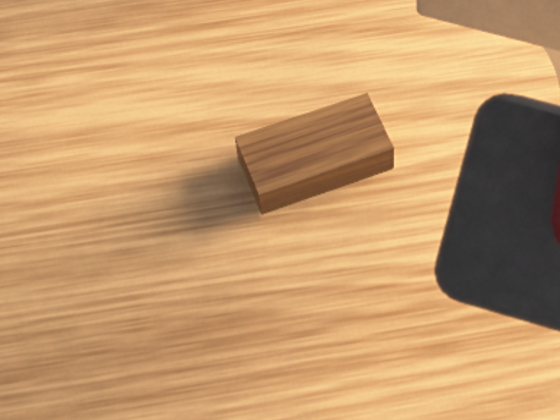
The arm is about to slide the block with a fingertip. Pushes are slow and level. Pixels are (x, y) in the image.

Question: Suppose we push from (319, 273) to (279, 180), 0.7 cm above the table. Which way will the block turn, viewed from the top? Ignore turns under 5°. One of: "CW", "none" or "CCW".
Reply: CW
